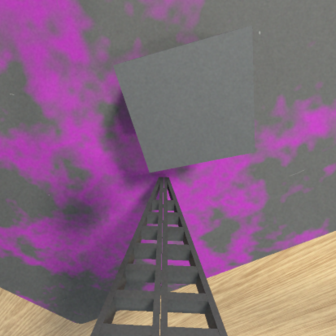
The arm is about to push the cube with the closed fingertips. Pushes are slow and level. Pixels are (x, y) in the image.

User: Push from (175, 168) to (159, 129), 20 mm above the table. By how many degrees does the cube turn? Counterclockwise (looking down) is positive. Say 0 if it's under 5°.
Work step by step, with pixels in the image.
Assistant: In the image, it goes mostly up.
The center of mass is at (185, 98).
The push's line passes left of the center of mass.
Pushing up, left of the center of mass, turns it clockwise.
Answer: -19
